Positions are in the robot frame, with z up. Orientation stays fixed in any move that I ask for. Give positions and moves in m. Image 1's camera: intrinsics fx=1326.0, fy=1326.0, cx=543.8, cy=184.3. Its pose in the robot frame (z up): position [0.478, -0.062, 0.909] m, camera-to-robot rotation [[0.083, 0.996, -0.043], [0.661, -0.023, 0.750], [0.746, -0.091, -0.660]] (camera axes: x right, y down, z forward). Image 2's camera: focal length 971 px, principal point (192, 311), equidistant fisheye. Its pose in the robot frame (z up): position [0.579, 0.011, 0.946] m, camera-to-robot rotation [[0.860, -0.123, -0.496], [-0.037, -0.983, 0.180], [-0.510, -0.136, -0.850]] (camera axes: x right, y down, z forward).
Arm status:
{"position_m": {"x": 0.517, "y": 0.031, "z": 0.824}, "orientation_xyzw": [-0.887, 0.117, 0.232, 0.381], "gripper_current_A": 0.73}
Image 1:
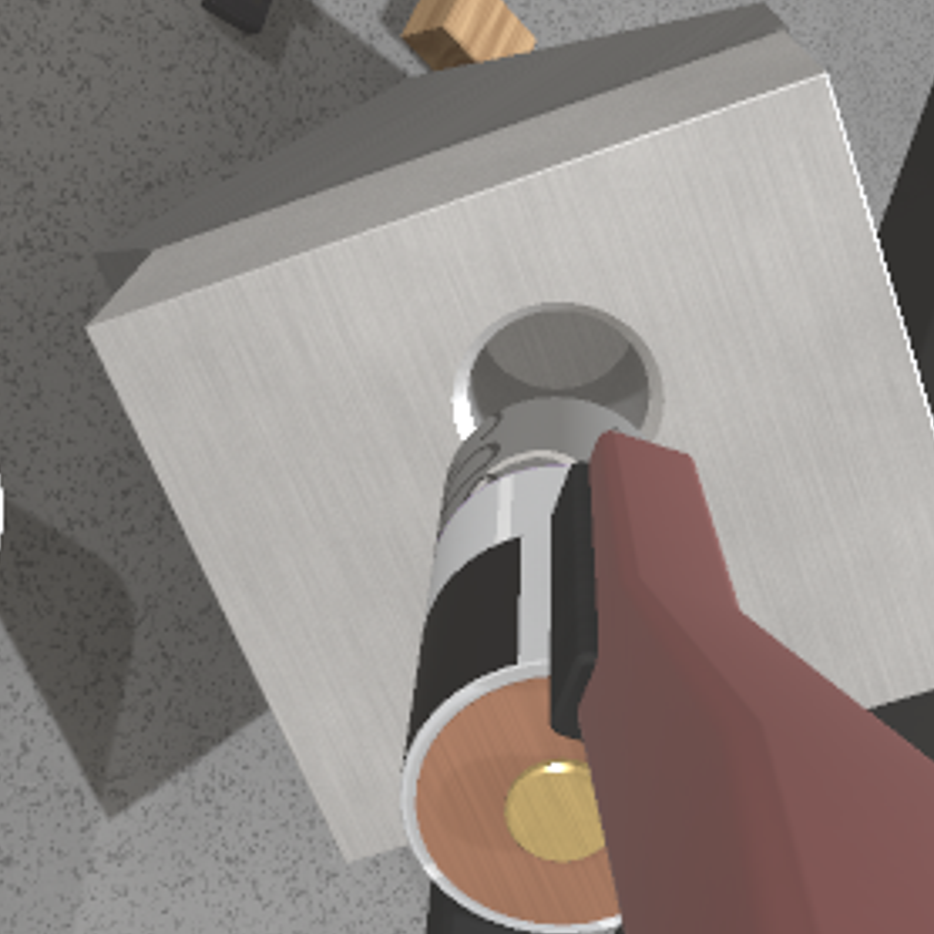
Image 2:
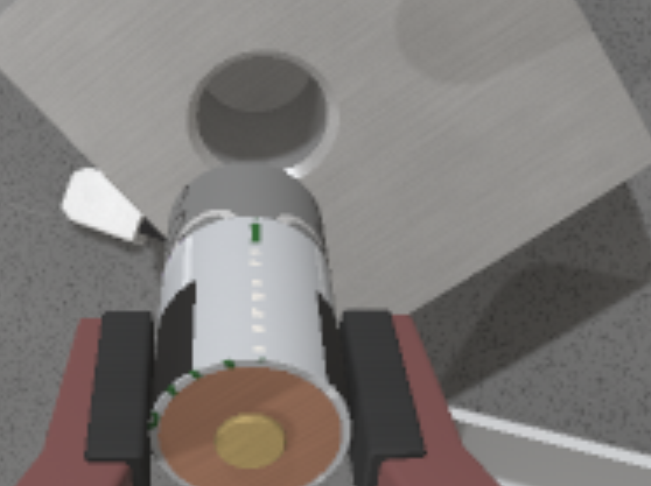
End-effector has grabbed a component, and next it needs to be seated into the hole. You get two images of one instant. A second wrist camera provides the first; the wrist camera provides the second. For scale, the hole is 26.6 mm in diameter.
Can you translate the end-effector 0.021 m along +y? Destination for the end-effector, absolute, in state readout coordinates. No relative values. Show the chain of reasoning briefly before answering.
Now at {"x": 0.517, "y": 0.031, "z": 0.824}
Move by {"x": 0.000, "y": 0.021, "z": 0.000}
x: 0.517 + 0.000 = 0.517
y: 0.031 + 0.021 = 0.052
z: 0.824 + 0.000 = 0.824
Final answer: {"x": 0.517, "y": 0.052, "z": 0.824}
